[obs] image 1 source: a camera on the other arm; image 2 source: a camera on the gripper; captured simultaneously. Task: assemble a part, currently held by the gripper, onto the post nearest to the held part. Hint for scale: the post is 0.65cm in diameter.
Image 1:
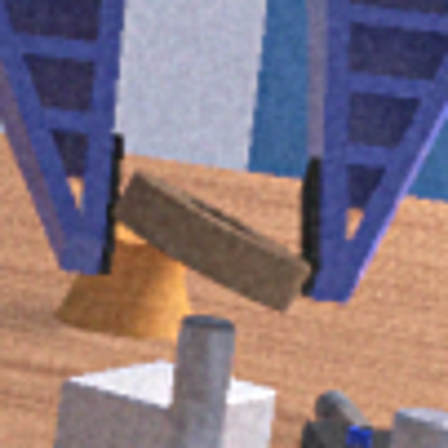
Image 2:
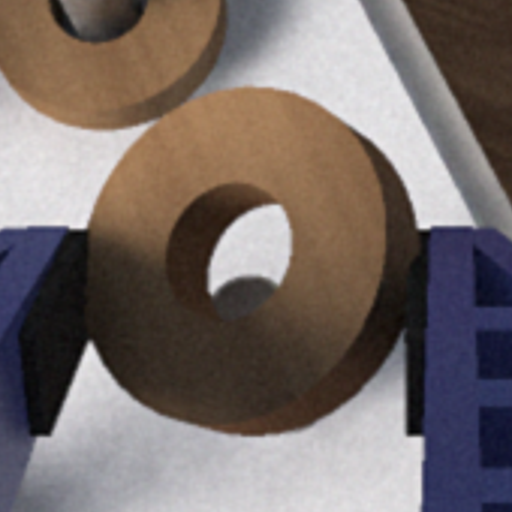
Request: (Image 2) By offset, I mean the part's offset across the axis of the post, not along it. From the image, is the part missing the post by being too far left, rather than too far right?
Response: No
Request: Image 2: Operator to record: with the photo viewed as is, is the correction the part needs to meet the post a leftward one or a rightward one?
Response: Leftward
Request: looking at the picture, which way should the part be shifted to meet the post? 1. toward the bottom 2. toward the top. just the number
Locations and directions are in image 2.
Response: 1
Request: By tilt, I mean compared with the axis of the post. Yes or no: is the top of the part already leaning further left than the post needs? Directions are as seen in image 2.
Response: yes
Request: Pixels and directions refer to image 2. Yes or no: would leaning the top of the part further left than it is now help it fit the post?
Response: no
